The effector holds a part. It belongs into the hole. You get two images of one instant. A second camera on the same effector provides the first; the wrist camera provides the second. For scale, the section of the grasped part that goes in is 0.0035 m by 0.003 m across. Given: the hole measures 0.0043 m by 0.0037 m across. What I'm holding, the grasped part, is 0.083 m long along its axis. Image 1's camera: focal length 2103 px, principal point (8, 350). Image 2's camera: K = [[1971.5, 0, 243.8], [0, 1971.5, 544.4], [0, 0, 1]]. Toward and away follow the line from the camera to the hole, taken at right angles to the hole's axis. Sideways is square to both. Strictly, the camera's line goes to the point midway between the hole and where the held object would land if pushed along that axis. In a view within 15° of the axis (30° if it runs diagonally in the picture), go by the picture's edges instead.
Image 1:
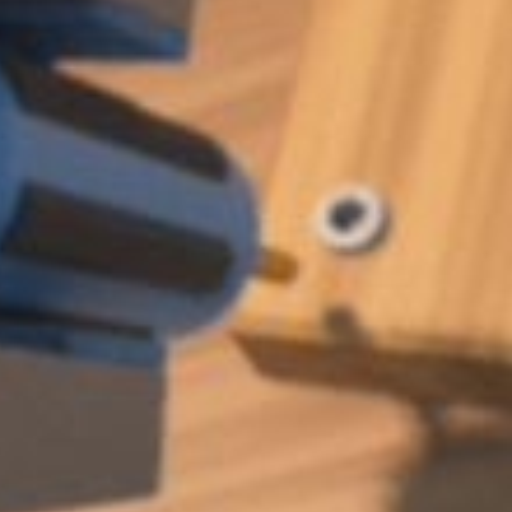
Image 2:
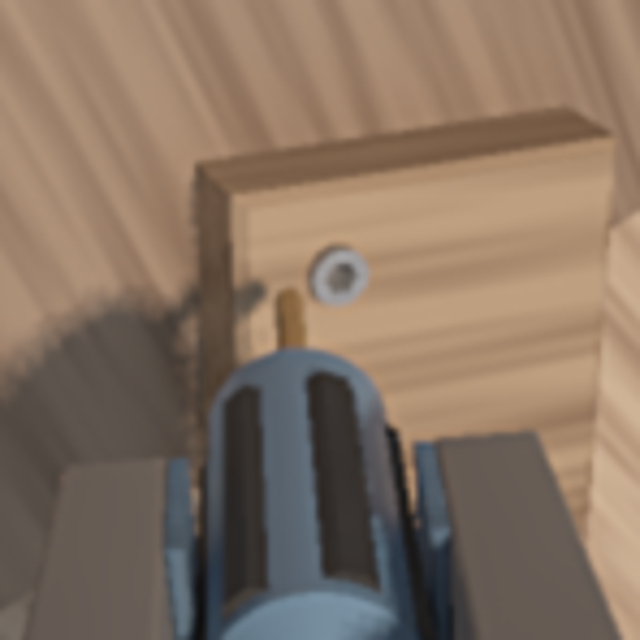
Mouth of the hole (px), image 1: (347, 215)
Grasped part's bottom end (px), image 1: (285, 269)
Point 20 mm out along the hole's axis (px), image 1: (297, 122)
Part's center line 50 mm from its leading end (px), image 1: (74, 210)
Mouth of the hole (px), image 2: (341, 278)
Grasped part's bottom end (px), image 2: (288, 299)
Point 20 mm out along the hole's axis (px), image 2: (409, 341)
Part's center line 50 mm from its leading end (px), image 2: (304, 509)
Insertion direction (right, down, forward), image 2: [-0.35, -0.47, 0.81]
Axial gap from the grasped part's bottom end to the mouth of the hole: 8 mm
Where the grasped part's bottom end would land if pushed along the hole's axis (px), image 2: (264, 275)
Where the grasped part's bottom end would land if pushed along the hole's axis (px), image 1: (305, 302)
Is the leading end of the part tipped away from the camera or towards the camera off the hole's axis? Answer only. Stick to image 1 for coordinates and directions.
Away
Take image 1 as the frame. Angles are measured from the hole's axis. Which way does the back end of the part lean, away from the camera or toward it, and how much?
Toward the camera, 15 degrees.
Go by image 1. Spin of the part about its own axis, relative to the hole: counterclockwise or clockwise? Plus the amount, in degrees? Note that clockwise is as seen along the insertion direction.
Hard to tell from this view: somewhere between 23° clockwise and 13° counterclockwise. I'd look again from closer, or from another side.
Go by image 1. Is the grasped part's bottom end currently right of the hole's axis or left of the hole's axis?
Left
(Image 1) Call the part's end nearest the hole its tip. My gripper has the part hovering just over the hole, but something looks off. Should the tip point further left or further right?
Further left.
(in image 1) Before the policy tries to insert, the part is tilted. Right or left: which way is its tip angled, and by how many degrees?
Right, 13 degrees
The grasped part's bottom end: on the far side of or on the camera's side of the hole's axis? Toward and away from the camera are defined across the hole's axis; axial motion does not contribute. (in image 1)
Camera's side
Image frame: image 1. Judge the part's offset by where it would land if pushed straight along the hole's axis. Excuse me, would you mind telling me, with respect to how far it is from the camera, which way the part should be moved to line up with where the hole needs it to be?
Farther from the camera
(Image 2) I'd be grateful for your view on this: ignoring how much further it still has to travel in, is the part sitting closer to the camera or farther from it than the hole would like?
closer
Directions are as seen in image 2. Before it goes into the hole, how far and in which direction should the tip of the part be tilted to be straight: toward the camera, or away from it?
14° toward the camera
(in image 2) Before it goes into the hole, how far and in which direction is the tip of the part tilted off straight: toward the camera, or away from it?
14° away from the camera
